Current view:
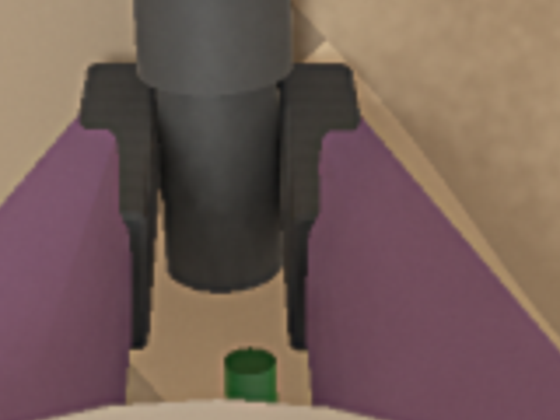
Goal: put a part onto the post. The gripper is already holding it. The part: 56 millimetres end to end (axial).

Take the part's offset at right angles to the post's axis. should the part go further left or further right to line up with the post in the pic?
further right

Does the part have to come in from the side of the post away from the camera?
Yes
